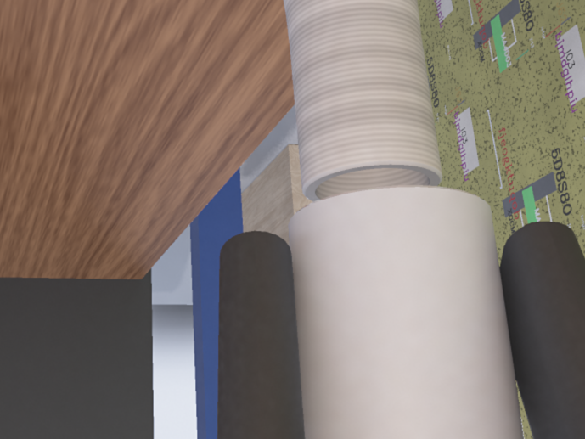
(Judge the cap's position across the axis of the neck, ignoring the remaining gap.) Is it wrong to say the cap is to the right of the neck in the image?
No
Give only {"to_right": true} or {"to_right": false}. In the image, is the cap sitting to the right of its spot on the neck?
{"to_right": true}
